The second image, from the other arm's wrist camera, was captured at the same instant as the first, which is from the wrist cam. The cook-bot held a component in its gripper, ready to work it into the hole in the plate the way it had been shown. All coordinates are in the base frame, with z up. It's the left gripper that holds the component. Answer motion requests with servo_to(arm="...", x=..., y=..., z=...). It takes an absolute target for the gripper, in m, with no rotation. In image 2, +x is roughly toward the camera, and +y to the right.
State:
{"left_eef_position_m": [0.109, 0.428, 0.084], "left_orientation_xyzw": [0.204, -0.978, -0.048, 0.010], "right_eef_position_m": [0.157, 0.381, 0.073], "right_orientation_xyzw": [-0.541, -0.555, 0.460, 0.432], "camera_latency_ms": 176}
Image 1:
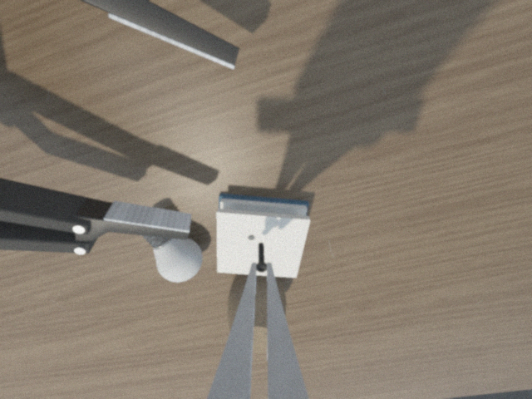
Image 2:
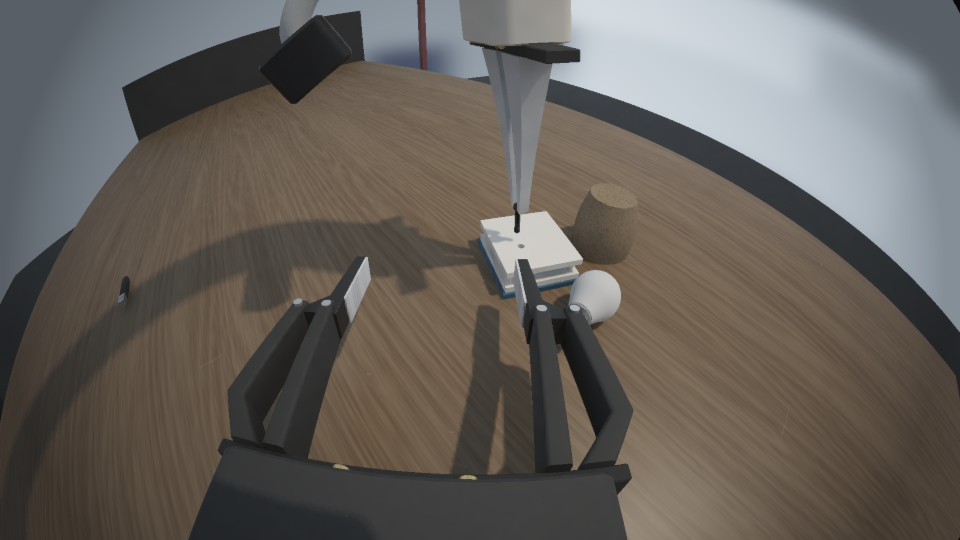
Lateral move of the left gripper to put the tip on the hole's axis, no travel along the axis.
servo_to(arm="left", x=0.115, y=0.431, z=0.084)
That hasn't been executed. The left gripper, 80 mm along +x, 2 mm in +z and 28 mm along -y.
servo_to(arm="left", x=0.189, y=0.400, z=0.086)
